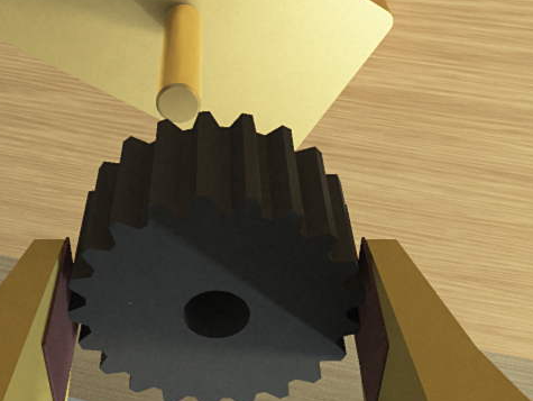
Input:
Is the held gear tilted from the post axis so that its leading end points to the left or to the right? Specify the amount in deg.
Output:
0 deg
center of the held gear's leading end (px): [216, 225]
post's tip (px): [178, 104]
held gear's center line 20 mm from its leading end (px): [216, 298]
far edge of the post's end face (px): [178, 121]
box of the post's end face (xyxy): [158, 87, 197, 121]
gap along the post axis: 45 mm
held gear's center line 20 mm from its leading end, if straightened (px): [217, 298]
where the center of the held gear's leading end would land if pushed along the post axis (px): [215, 104]
